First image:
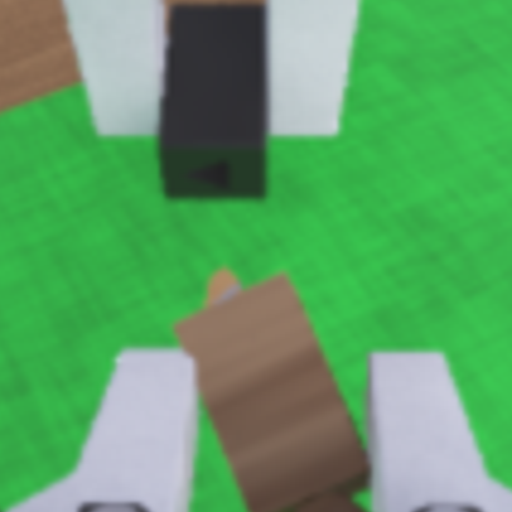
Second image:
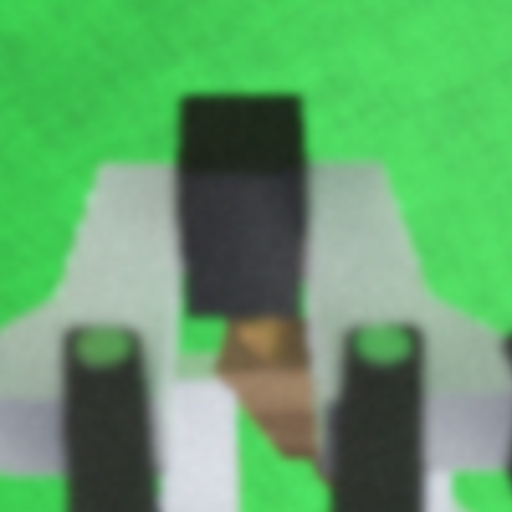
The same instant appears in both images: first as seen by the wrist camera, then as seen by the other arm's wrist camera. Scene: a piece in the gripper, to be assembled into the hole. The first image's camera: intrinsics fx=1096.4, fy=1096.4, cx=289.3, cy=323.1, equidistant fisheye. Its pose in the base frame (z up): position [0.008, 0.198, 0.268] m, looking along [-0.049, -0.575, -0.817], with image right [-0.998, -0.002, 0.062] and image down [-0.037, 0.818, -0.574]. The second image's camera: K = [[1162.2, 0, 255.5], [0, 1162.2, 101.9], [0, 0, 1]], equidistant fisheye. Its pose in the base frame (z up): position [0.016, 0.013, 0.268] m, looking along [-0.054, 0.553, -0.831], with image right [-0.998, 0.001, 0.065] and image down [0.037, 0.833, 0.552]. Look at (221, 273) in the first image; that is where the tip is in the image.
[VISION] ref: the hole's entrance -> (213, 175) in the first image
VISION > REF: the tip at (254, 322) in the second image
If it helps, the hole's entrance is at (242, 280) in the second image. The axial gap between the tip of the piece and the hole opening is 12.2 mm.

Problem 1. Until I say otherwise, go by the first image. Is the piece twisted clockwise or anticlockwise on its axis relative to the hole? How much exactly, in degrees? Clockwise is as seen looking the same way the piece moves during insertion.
Can't tell exactly from this view: probably between 9.0° clockwise and 22.0° anticlockwise. A closer look or another angle would help.
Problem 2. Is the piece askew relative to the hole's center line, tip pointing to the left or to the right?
Left
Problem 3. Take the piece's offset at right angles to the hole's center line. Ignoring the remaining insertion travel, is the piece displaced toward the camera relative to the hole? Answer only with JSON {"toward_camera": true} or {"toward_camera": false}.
{"toward_camera": false}
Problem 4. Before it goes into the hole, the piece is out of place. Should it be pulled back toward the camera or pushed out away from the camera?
Pulled back
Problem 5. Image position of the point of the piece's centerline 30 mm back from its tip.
(315, 495)
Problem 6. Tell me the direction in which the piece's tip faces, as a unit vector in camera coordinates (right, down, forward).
[-0.37, -0.84, 0.40]
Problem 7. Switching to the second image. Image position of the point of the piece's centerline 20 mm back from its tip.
(307, 400)
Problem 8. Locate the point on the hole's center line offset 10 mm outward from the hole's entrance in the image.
(243, 331)
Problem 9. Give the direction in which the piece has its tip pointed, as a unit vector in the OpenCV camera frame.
[-0.37, -0.68, -0.63]
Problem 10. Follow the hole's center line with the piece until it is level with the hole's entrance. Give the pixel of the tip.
(254, 260)
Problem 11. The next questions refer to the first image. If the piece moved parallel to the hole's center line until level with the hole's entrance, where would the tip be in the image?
(225, 189)
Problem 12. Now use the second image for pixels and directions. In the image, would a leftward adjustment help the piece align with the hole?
Yes
